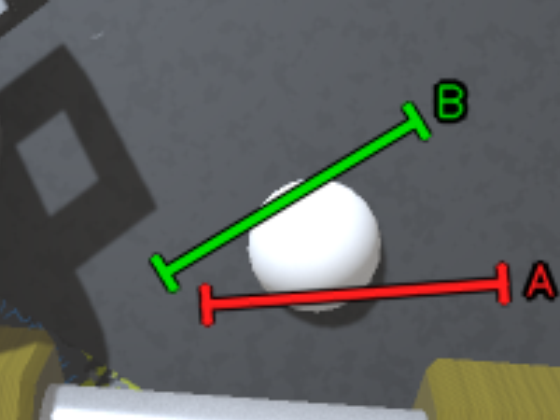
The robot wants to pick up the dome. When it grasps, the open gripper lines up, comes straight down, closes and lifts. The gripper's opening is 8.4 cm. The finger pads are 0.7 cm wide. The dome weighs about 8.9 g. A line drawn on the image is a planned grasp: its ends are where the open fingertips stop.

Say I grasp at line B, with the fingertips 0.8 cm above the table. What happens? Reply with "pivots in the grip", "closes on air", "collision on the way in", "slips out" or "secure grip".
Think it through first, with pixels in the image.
Open fingertips: (164, 273) and (416, 121)
Way in: clear.
The fingers overlap it by 0.7 cm from their tips.
They meet a corner or a slope.
That's too steep for friction to hold.
Answer: slips out
